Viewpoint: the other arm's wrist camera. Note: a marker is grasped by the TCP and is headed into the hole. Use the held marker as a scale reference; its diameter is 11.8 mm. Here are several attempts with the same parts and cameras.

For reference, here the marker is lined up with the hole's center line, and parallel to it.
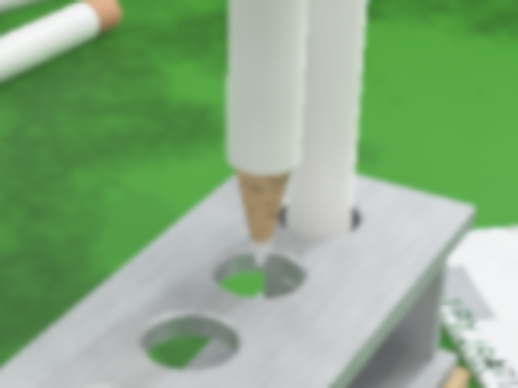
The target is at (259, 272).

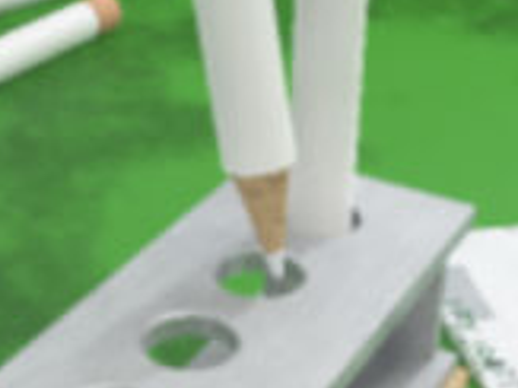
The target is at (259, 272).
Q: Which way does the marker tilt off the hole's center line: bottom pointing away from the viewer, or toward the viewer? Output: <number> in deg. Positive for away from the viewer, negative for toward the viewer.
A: -10
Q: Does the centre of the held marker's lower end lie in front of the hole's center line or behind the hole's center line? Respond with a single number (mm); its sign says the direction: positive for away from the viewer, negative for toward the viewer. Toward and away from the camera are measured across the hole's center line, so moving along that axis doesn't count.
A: -4
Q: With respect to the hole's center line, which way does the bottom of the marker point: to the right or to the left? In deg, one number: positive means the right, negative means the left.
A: 11
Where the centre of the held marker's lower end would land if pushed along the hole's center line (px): (277, 284)

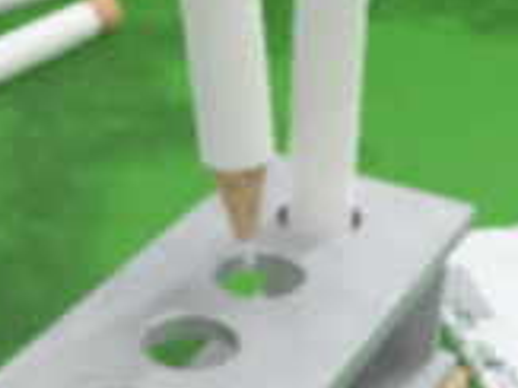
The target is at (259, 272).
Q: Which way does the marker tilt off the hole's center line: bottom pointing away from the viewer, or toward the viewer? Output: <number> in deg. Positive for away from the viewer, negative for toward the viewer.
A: -3
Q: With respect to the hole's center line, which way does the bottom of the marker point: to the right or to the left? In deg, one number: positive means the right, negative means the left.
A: 7
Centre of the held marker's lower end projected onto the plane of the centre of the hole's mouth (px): (249, 272)

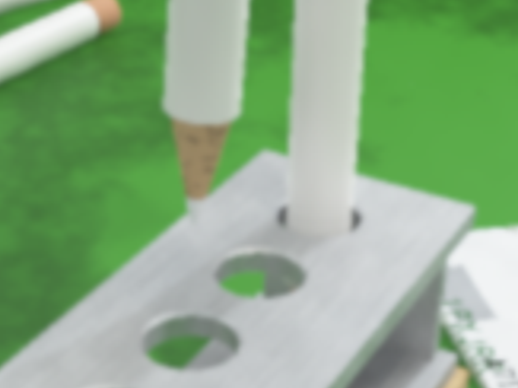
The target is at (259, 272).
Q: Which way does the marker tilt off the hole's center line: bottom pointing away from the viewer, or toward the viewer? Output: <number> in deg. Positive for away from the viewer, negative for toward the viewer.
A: -2
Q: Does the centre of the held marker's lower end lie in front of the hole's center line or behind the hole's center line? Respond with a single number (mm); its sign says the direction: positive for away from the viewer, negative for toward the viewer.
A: -2
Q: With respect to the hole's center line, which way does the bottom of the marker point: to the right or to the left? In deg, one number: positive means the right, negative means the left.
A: -3
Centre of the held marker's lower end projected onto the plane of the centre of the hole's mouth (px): (194, 278)

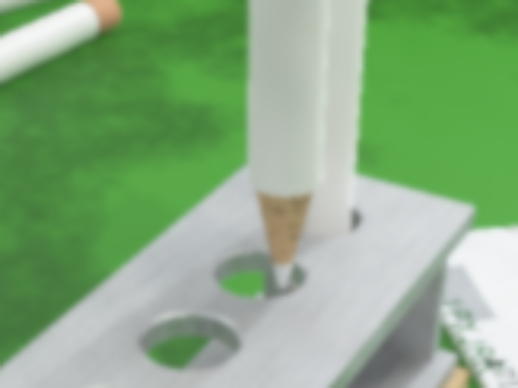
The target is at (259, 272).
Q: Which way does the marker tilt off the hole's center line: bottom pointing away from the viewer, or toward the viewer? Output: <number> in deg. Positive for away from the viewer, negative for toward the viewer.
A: -1
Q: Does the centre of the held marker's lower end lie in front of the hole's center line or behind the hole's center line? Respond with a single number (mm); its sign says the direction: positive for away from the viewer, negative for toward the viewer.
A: -4
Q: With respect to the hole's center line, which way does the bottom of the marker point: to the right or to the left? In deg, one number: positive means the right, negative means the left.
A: 1
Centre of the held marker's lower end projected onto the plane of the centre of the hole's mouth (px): (281, 287)

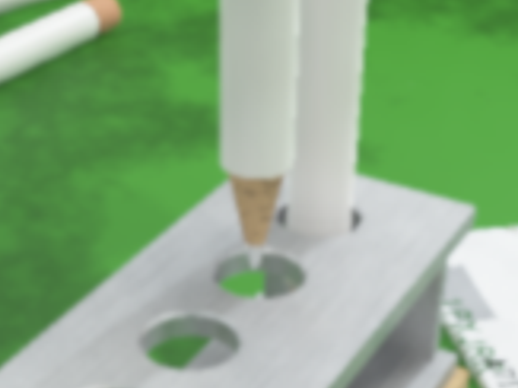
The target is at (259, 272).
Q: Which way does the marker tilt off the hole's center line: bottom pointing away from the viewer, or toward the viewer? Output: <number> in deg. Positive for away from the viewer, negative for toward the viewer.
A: 0
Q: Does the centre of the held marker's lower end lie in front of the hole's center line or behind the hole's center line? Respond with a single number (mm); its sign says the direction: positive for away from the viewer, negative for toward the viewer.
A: 1
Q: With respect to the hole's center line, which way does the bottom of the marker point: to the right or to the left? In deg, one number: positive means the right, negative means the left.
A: 0
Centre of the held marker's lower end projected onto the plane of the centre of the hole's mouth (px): (254, 268)

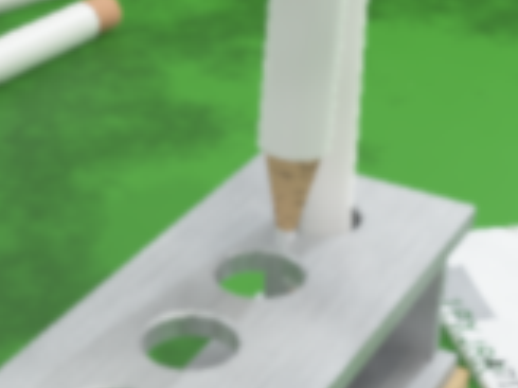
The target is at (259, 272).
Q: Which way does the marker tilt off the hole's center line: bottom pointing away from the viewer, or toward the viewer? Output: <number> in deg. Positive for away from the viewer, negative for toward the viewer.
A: -2
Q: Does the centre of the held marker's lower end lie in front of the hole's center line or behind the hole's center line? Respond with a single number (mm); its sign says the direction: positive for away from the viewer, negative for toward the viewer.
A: 3
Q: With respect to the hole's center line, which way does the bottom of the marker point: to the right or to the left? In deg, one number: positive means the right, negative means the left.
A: -3
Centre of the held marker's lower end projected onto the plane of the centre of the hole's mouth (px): (283, 264)
